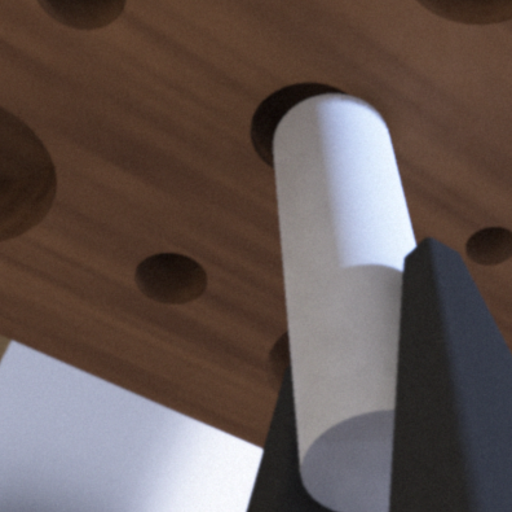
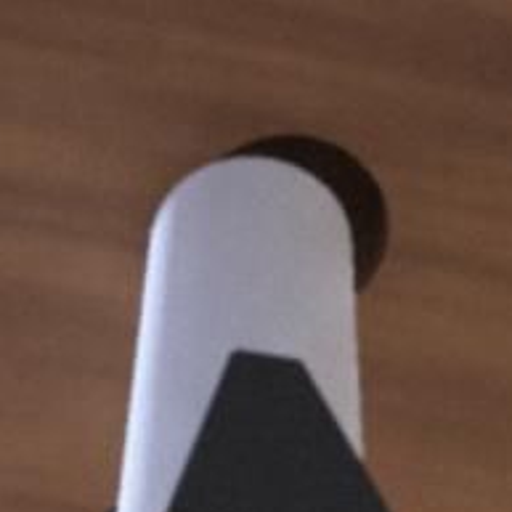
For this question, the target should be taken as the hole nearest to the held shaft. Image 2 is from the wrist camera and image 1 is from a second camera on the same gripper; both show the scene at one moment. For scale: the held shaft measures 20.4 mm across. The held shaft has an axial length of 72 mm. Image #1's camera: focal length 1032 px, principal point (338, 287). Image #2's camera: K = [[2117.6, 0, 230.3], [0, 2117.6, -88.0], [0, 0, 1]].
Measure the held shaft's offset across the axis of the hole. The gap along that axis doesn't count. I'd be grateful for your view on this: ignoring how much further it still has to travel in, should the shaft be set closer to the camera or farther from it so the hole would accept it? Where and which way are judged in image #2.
closer

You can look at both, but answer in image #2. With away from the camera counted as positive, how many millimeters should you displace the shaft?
-0.7 mm
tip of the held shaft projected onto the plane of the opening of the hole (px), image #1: (330, 136)
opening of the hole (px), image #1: (309, 132)
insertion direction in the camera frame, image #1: [-0.03, -0.70, 0.71]

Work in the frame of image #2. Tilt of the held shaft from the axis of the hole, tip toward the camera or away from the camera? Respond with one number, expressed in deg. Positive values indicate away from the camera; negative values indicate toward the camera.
-5.0

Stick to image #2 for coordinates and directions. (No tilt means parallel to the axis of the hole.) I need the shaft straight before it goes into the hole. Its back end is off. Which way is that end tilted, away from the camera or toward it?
Away from the camera.

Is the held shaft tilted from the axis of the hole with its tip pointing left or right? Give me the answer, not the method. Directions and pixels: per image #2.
right

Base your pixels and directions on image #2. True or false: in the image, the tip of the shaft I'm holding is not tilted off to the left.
True
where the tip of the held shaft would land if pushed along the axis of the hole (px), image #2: (251, 235)
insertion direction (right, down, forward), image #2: [0.00, -0.28, 0.96]
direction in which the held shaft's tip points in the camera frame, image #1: [-0.09, -0.65, 0.75]
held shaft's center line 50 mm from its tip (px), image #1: (363, 342)
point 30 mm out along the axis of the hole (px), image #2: (297, 369)
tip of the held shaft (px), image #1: (331, 144)
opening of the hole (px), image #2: (288, 228)
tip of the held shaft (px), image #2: (251, 246)
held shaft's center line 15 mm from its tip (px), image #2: (248, 326)

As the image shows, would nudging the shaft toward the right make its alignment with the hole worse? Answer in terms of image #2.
No

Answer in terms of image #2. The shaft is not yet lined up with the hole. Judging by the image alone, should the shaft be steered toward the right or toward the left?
Toward the right

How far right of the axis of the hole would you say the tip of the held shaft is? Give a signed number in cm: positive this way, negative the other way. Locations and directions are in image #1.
0.38

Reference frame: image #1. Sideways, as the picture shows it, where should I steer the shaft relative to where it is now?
Further left

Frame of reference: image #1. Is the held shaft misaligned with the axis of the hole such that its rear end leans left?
no

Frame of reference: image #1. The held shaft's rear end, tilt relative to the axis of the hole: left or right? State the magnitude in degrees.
right, 3.6°
